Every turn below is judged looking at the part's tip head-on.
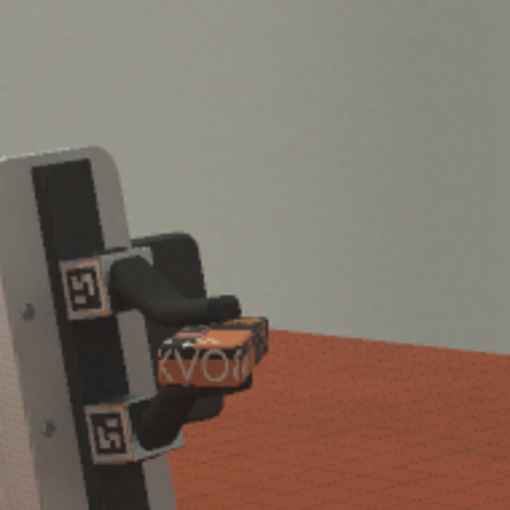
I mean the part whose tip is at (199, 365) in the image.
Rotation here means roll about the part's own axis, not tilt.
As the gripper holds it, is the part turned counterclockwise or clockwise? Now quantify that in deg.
9.0° clockwise
